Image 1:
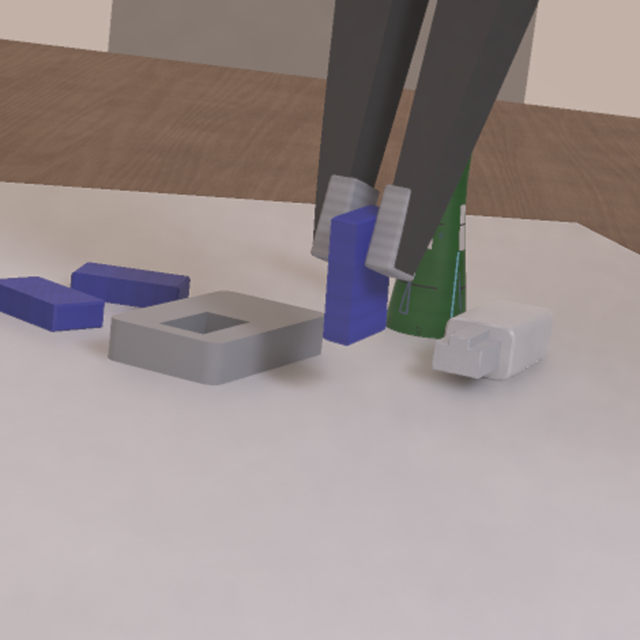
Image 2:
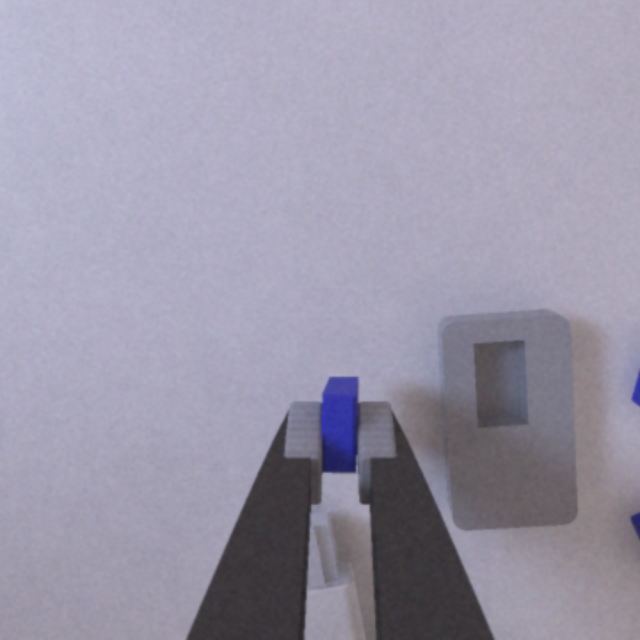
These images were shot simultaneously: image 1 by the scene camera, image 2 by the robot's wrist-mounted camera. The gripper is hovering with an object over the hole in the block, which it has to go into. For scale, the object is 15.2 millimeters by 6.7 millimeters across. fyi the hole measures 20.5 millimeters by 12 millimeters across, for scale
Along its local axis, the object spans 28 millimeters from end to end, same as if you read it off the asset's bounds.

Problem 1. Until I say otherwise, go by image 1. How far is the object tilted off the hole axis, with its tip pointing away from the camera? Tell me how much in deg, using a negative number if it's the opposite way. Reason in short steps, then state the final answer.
Tip at (354, 336)
20 mm back along its center line: (360, 249)
If it were straight, that would be at (365, 247)
The difference has a component of 1.7 px nearer to the camera
At about 0.83 px/mm, that's 1.7 / 0.83 = 2.0 mm
Its tail end leans asin(2.0 / 20) = 6° that way, so its tip points further from the camera
=> 6

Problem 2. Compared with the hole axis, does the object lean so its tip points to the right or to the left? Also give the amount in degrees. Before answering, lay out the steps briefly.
Tip at (354, 336)
20 mm back along its center line: (360, 249)
If it were straight, that would be at (365, 247)
The difference has a component of 4.5 px to the left
At about 4.58 px/mm, that's 4.5 / 4.58 = 1.0 mm
Its tail end leans asin(1.0 / 20) = 3° that way, so its tip points to the right
=> Right, 3°

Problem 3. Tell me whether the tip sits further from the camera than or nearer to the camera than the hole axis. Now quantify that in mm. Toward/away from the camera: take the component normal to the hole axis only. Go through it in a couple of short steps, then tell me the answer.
Image 1: tip at (354, 336), hole at (205, 322)
Image 2: tip at (344, 408), hole at (501, 384)
Let g be the gap along the axis, d the offset away from image 1's camera, and s the offset to the right in image 1
s ≈ 33.6 mm
In image 1 it looks 0.6 mm out along the axis: 0.98 g + 0.22 d - 0.01 s = 0.6
In image 2 it looks -16.9 mm out along the axis: 0.31 g + 0.95 d - 0.09 s = -16.9
Solving: g = 4.6 mm, d = -16.1 mm
=> Nearer, 16.1 mm

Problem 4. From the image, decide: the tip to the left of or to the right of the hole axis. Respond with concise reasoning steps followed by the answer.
Tip at (354, 336), hole at (205, 322)
Gap along the axis ≈ 4.5 mm
Pushed straight in, it lands at (351, 355)
Its miss has a component of 149.4 px to the right
Scale that way ≈ 4.45 px/mm
Offset = 149.4 / 4.45 = 33.6 mm
=> Right

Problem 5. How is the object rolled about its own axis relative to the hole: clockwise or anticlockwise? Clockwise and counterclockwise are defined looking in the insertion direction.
Clockwise

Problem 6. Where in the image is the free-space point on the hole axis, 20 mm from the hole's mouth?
(214, 236)

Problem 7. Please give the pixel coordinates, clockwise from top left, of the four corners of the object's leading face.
(326, 340), (361, 326), (381, 331), (347, 346)

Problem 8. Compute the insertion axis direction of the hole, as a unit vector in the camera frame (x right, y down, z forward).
[-0.12, 0.96, 0.25]

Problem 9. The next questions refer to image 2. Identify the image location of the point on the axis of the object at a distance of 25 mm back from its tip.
(339, 431)

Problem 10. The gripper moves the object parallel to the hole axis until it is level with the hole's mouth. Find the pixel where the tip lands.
(344, 403)

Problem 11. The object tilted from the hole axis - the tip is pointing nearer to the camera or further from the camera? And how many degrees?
Further, 6°

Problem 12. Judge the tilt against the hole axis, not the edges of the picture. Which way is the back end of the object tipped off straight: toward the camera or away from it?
The back end is tipped toward the camera.
